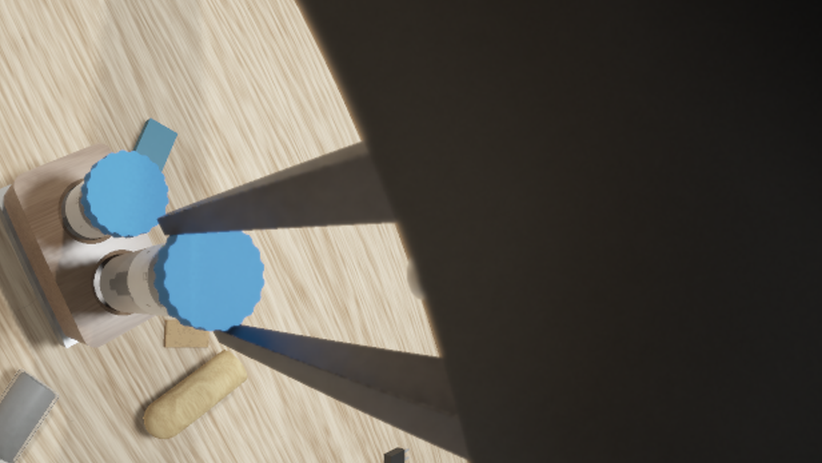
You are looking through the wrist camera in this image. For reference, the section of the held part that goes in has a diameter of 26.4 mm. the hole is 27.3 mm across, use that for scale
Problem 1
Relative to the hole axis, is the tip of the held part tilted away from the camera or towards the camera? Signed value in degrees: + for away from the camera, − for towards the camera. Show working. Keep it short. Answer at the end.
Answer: If it were straight, the held part would be seen about 20° from end-on
It's seen about 16° from end-on
Its rear end leans 20 - 16 = 4° towards the camera, so its tip points away from the camera
Final answer: 4

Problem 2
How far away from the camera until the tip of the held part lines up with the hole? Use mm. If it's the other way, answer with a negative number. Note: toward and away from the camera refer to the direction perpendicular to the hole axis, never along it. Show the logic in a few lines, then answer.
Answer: Tip at (126, 283), hole at (123, 282)
Gap along the axis ≈ 7.8 mm
Pushed straight in, it lands at (121, 283)
Its miss has a component of 1.8 px towards the camera
Scale that way ≈ 1.99 px/mm
Offset = 1.8 / 1.99 = 0.9 mm
Final answer: 0.9

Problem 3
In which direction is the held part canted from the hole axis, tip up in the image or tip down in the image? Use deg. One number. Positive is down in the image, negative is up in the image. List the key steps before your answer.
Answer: Tip at (126, 283)
50 mm back along its center line: (165, 279)
If it were straight, that would be at (174, 283)
The difference has a component of 3.6 px up in the image
At about 2.73 px/mm, that's 3.6 / 2.73 = 1.3 mm
Its rear end leans asin(1.3 / 50) = 1° that way, so its tip points down in the image
Final answer: 1

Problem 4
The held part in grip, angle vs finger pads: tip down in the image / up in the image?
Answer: down
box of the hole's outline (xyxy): [95, 253, 149, 311]
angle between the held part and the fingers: 4°
